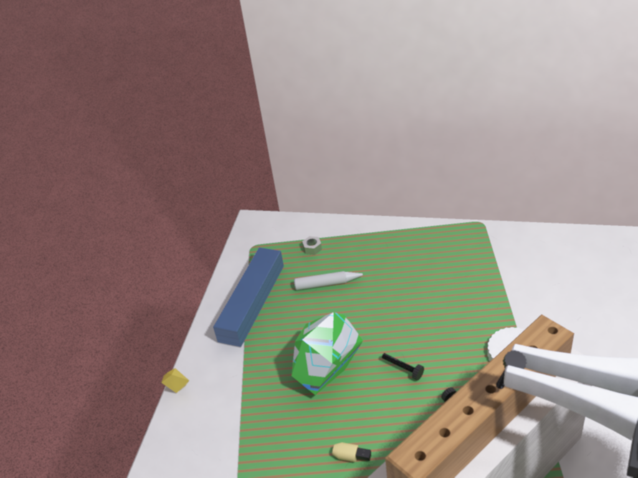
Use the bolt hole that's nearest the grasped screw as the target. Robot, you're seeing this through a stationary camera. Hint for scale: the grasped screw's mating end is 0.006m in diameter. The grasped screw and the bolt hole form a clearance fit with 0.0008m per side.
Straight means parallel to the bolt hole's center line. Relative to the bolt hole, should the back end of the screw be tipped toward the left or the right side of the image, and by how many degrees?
Toward the left side, 11.8 degrees
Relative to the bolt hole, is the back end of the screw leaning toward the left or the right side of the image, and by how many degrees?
Toward the right side, 11.8 degrees
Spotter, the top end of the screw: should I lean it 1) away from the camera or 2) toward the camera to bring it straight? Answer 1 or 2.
1
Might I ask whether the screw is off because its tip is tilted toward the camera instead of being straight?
No
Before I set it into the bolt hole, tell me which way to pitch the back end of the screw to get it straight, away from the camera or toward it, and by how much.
Away from the camera by 12.8°
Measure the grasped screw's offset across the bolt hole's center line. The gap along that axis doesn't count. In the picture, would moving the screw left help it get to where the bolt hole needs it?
Yes
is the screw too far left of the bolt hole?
no
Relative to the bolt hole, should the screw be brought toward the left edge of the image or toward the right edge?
It should be brought toward the left edge.
